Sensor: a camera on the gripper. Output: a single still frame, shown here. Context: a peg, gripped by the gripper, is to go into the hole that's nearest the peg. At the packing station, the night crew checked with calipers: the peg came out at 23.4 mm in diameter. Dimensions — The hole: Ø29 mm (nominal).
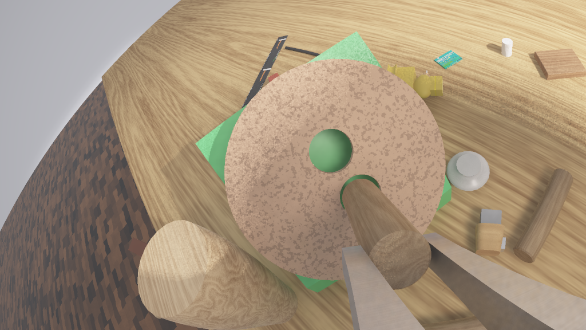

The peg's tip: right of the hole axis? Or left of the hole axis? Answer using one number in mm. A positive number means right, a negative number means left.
-3.4

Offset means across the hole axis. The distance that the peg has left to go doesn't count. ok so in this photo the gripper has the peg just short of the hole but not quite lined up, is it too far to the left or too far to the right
too far to the left

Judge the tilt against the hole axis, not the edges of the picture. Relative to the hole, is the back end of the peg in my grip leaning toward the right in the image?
No

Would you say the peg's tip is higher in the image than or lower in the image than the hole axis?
Higher

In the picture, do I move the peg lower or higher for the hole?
Move it lower in the picture.

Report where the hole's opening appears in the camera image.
[361, 195]

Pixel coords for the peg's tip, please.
[360, 196]

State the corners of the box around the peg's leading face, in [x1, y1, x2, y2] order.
[344, 180, 376, 212]

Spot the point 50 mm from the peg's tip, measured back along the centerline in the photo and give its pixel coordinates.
[377, 223]

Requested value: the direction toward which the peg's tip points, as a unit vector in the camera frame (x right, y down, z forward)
[0.04, -0.14, 0.99]

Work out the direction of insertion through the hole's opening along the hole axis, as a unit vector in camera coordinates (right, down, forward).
[-0.03, -0.14, 0.99]

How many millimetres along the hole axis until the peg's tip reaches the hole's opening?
11.7 mm

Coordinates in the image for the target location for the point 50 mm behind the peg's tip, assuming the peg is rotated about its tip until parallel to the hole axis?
[384, 223]

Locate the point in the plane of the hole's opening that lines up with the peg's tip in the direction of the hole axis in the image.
[356, 192]

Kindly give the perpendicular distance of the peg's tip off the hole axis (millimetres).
4.2 mm
